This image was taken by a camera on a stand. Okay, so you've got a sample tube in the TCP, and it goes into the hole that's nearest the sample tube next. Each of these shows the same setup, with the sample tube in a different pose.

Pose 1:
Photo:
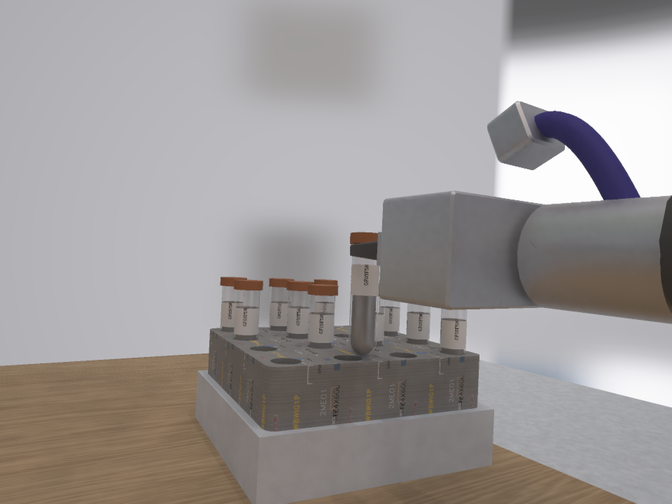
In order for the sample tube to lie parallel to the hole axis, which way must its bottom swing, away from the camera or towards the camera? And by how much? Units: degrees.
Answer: away, 2°

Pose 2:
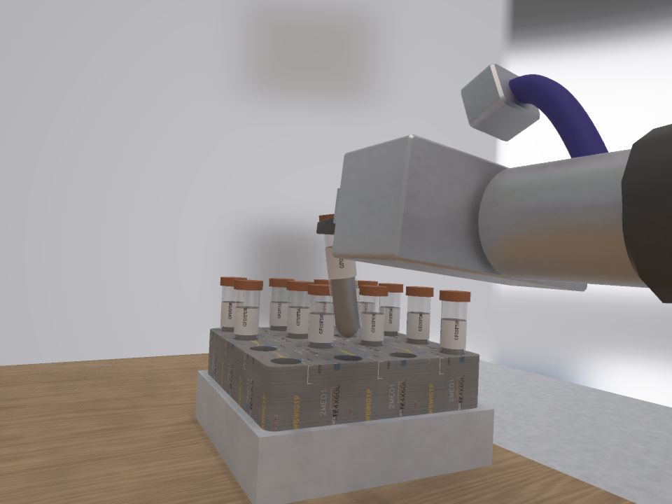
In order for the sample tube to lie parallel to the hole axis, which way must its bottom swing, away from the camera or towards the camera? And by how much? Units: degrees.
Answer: towards, 5°

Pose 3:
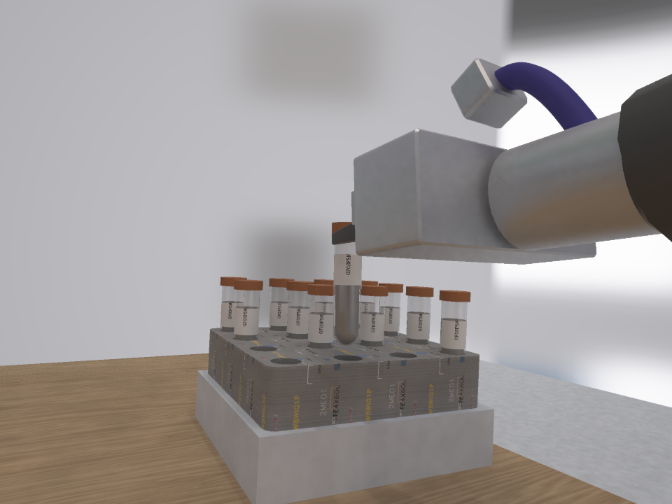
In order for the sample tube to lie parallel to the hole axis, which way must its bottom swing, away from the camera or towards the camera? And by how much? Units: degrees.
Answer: 0°

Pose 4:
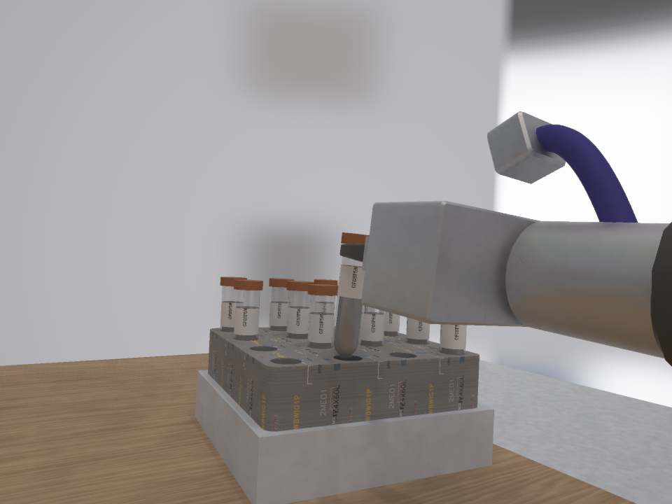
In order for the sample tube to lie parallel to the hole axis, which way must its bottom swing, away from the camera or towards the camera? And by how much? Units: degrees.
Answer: towards, 1°

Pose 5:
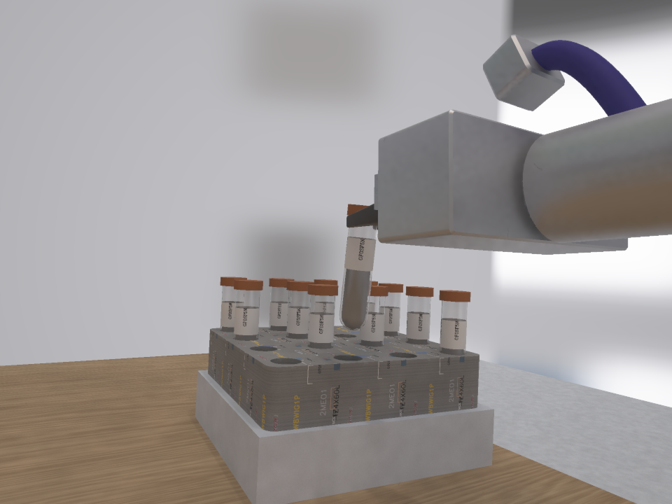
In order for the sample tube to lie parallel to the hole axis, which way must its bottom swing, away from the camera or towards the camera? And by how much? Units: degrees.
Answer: towards, 5°

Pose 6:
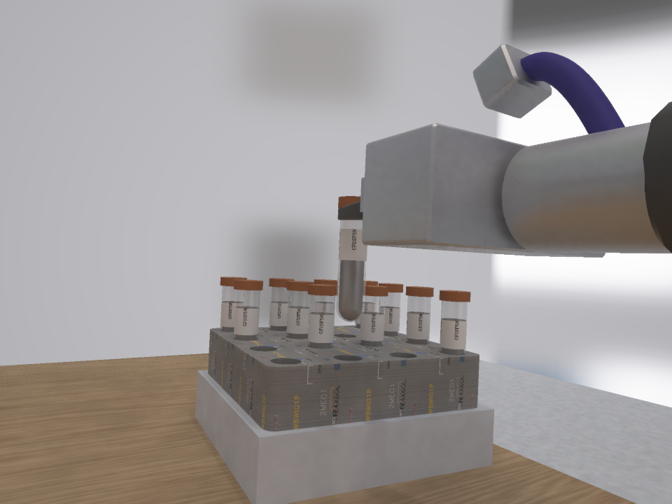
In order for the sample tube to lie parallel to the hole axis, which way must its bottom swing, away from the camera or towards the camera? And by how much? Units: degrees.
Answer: 0°

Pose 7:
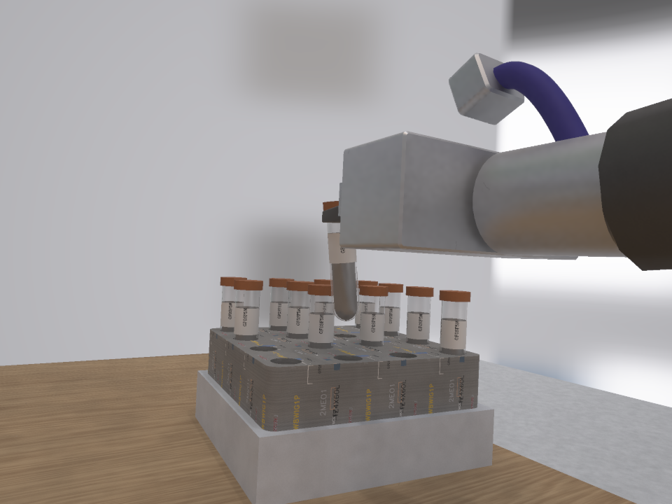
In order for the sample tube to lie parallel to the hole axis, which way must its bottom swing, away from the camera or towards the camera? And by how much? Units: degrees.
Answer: towards, 4°

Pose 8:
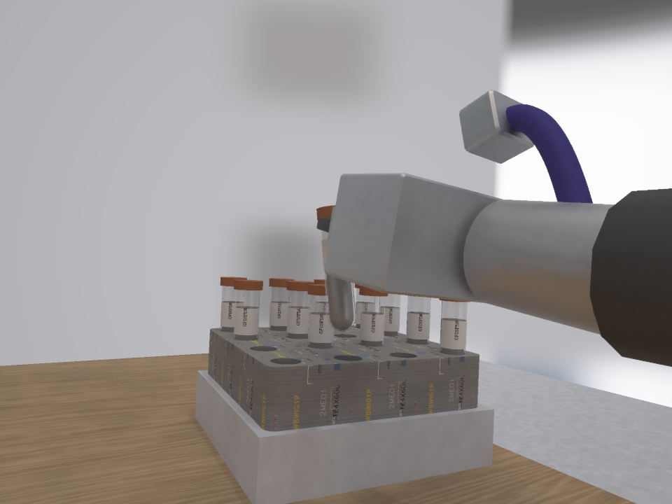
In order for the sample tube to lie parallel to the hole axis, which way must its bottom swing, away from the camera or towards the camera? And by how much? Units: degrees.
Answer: away, 3°
